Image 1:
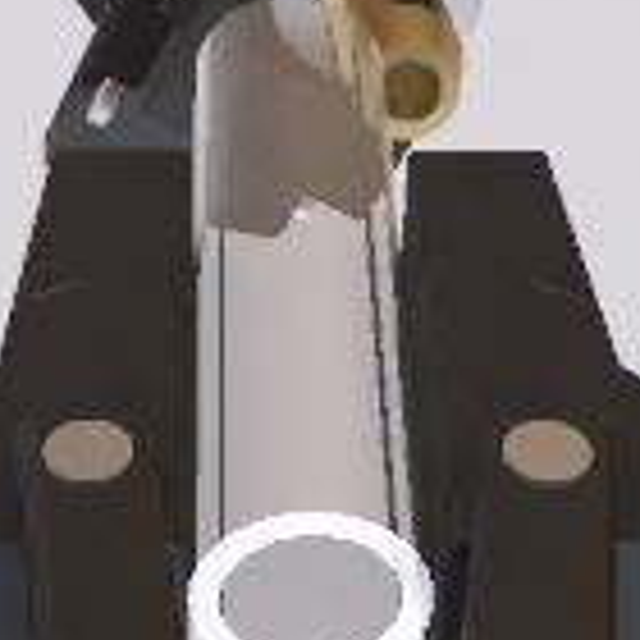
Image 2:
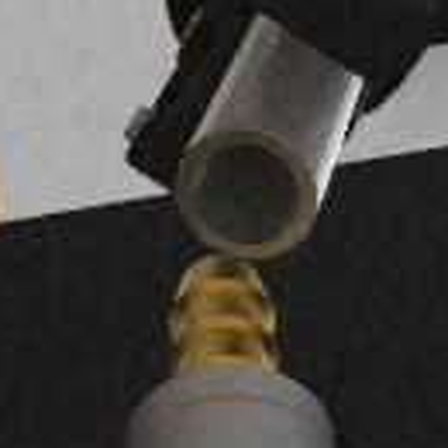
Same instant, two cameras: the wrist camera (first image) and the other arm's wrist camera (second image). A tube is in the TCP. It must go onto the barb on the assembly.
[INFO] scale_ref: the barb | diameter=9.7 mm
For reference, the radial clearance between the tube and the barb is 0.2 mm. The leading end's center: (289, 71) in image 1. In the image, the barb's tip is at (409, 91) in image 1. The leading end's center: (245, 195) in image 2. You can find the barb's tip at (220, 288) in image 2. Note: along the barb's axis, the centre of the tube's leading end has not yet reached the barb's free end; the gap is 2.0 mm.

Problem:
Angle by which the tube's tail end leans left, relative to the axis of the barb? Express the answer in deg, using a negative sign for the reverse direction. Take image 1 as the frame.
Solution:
5
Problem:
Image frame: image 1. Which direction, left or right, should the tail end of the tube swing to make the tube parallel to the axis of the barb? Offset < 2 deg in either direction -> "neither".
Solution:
right
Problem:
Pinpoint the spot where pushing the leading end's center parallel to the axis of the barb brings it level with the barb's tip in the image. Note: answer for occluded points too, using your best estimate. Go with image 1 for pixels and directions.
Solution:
(287, 62)
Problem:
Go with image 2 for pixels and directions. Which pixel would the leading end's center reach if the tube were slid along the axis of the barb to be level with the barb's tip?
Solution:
(246, 206)
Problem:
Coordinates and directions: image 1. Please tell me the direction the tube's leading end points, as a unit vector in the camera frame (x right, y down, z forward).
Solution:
[-0.02, -0.63, 0.78]
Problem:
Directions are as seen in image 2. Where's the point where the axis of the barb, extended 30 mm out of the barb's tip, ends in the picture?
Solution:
(212, 131)
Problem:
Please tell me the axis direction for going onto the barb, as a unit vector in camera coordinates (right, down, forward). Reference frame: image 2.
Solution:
[0.02, 0.63, -0.78]
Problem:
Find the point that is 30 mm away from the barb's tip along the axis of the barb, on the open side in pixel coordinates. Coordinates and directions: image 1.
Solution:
(461, 263)
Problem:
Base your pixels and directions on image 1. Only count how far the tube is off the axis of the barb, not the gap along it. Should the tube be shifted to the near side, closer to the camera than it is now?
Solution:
No
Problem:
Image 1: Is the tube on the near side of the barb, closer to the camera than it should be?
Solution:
Yes
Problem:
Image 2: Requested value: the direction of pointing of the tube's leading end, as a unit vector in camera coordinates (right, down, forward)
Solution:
[-0.20, 0.55, -0.81]
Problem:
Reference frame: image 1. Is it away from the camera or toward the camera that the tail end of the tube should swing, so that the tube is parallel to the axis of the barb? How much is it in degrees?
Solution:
toward, 13 deg
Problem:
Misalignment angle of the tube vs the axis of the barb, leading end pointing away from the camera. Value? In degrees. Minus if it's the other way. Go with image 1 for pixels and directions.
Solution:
-13
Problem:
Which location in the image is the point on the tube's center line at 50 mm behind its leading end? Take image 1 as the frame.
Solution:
(310, 583)
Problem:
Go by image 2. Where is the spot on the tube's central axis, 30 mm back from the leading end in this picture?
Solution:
(298, 73)
